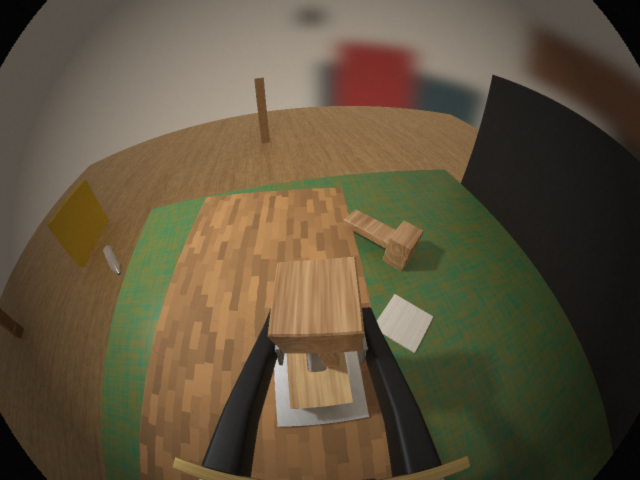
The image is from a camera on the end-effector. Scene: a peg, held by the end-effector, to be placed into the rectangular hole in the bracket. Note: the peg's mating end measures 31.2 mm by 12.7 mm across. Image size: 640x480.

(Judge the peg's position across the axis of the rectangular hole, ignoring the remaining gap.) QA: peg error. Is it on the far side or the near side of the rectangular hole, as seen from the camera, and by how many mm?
Far side, 3 mm

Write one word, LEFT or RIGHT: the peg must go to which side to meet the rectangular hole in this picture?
LEFT

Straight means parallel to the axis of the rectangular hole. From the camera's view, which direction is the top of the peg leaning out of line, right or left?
Left

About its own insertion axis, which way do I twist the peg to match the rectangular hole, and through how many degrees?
Counterclockwise, through 6.4 degrees.

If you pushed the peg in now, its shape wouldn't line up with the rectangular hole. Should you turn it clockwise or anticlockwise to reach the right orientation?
Turn it anticlockwise.
